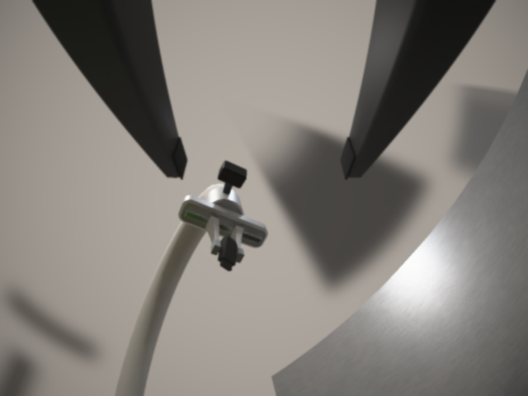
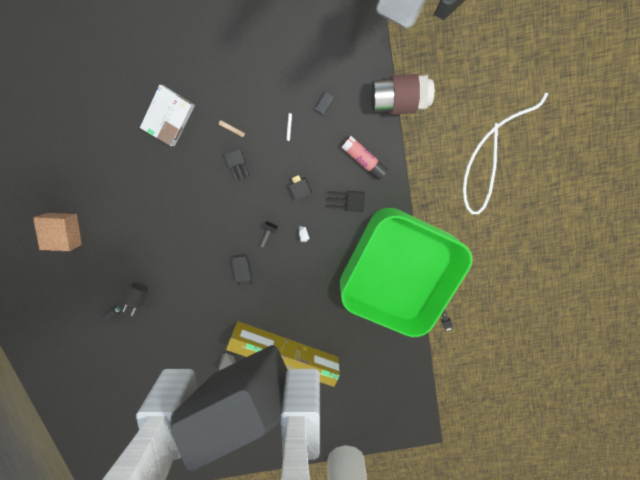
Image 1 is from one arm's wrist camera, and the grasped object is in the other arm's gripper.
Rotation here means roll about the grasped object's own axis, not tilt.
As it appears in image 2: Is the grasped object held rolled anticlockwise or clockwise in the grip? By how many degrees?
Anticlockwise, 25.9 degrees
